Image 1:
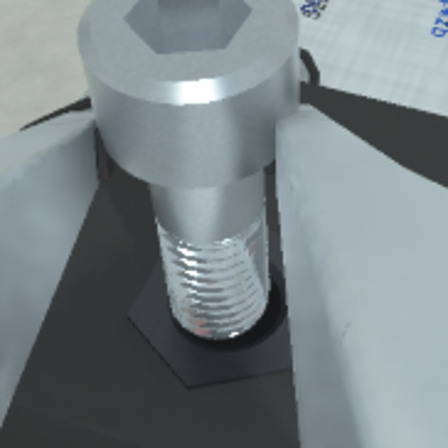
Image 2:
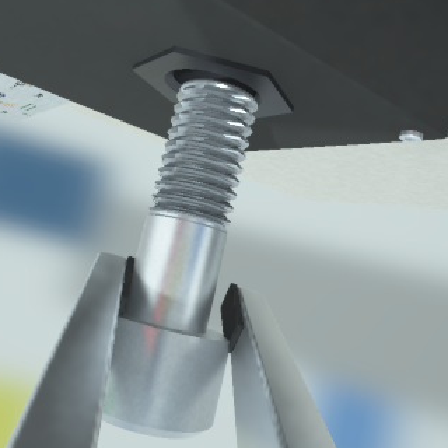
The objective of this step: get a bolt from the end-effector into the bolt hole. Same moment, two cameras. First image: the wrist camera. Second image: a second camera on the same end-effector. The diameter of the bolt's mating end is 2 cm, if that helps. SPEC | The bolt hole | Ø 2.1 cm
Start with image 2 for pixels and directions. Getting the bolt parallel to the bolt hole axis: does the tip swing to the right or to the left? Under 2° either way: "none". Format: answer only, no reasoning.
none
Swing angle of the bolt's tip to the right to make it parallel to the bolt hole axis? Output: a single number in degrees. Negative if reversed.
1
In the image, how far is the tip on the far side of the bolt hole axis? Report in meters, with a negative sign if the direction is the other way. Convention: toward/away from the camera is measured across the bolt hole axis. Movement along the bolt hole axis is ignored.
0.0003
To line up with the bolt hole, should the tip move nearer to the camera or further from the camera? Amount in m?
0.0003 m nearer
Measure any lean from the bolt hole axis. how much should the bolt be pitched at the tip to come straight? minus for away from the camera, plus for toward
+3°
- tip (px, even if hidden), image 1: [220, 297]
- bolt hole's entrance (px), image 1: [229, 298]
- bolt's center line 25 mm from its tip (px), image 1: [212, 224]
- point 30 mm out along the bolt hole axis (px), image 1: [222, 202]
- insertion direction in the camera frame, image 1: [-0.05, 0.73, 0.68]
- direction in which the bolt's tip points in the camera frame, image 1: [-0.04, 0.69, 0.72]
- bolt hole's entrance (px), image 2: [212, 91]
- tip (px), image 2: [218, 95]
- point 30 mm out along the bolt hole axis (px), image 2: [180, 209]
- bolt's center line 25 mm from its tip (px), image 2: [194, 193]
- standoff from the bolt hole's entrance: 0.0006 m
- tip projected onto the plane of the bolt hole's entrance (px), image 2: [219, 93]
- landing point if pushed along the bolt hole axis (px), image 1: [220, 298]
